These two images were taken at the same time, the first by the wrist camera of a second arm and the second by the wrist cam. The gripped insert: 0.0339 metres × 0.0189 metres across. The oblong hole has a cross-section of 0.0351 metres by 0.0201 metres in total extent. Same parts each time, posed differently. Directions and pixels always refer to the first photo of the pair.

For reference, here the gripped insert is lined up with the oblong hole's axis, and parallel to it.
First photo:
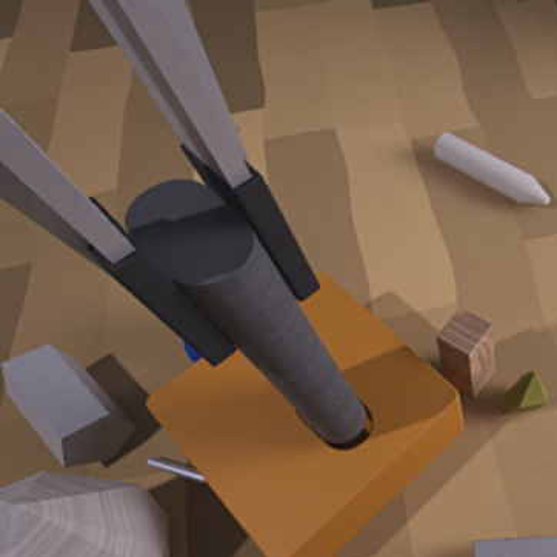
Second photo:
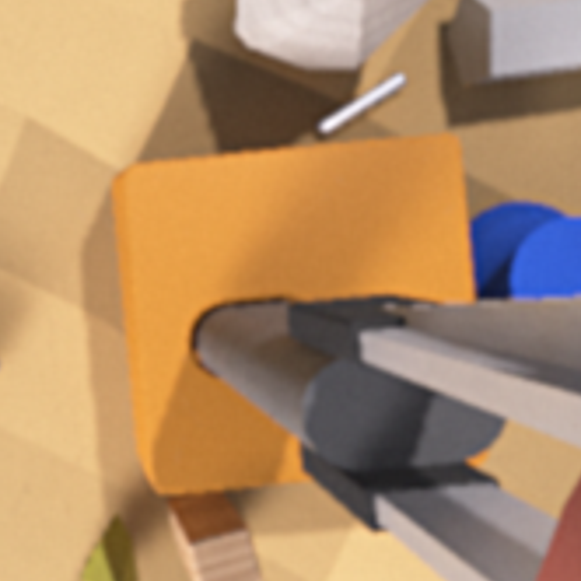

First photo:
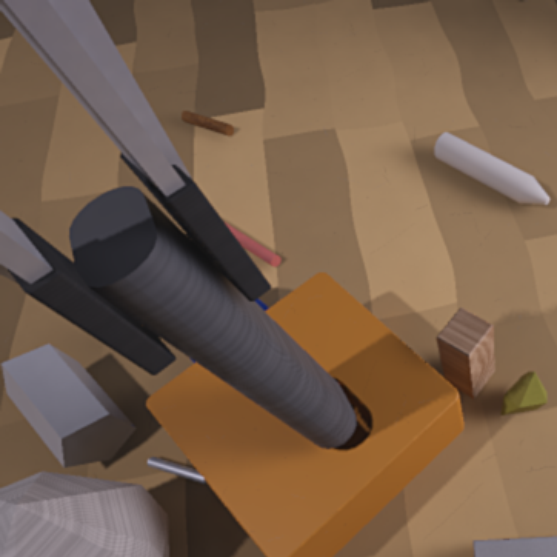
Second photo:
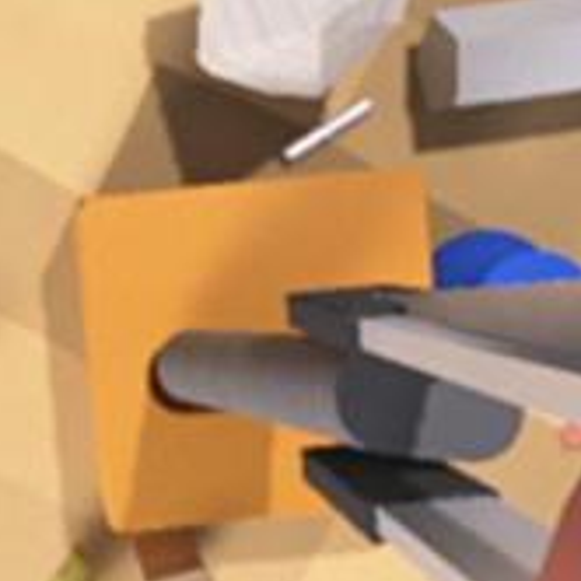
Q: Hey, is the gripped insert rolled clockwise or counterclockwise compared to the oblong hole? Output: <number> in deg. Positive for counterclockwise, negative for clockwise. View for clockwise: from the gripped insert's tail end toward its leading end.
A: -13
